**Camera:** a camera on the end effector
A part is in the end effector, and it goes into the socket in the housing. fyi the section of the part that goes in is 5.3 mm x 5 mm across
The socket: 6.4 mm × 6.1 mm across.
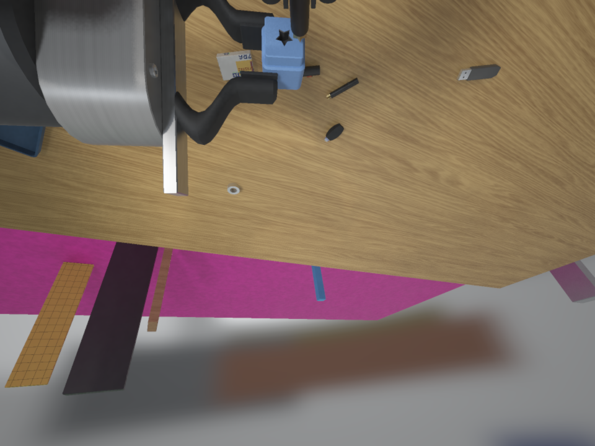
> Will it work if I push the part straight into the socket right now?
No. Tilt the part's rear end 6.2° right and 3.0° farther from the camera, pivoting on its tip. Move the part 6.2 mm left and 2.3 mm farther from the camera. Then slide it straight in.

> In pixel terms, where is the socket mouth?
(284, 37)

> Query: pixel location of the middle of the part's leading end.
(299, 35)

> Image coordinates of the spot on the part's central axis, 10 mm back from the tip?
(299, 16)

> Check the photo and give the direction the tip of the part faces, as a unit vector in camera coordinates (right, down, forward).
[0.01, -0.06, 1.00]

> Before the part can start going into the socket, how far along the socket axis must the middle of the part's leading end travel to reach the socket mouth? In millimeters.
5.6 mm

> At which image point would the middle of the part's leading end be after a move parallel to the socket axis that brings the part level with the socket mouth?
(298, 45)

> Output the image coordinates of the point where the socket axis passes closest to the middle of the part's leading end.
(284, 26)
